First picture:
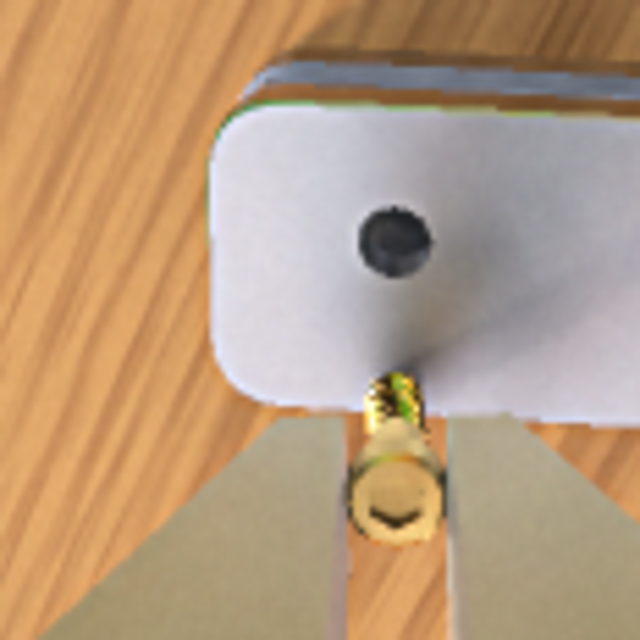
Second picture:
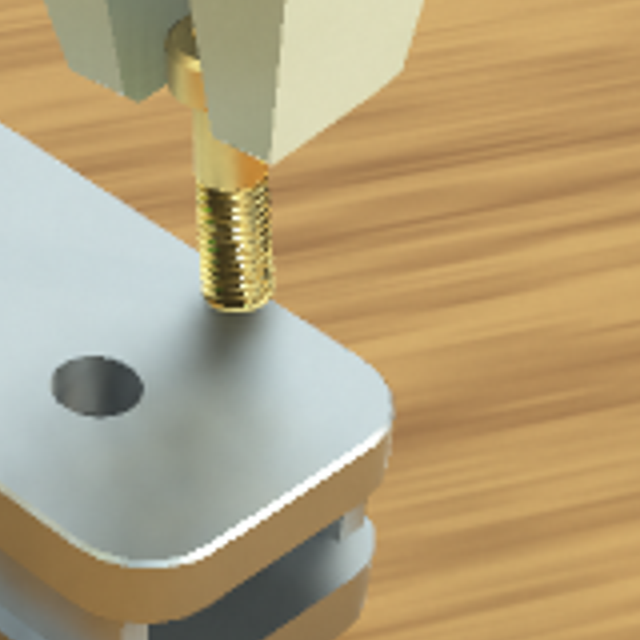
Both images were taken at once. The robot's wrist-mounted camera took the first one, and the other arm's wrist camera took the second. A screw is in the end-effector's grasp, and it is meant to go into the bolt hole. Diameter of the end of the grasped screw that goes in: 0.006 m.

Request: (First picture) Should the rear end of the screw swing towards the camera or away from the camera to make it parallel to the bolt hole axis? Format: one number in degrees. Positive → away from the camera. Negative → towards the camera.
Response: +5.6
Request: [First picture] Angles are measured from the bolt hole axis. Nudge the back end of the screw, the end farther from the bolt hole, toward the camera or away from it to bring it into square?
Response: Away from it
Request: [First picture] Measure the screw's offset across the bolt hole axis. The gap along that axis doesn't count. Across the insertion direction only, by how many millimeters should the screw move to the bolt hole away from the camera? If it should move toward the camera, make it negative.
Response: -16.1 mm
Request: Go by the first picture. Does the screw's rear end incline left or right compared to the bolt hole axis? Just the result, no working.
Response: right
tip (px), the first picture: (395,398)
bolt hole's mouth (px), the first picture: (394,242)
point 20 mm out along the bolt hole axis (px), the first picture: (370,323)
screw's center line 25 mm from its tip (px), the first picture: (396,502)
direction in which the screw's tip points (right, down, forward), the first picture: [-0.02, -0.29, 0.96]
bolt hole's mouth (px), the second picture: (96,386)
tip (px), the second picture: (237,292)
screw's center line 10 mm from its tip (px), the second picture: (232,193)
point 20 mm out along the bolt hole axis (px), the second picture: (113,184)
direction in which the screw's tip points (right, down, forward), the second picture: [0.08, 0.77, 0.63]
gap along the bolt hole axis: 0.5 mm
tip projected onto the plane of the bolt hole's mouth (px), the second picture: (237,297)
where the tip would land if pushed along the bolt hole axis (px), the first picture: (395,396)
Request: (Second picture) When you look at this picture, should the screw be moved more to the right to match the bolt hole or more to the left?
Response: left
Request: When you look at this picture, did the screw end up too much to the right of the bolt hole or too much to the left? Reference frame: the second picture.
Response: right
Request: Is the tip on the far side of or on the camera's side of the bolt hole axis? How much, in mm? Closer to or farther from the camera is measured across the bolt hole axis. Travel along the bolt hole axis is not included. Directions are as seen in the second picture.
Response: far side, 12.9 mm
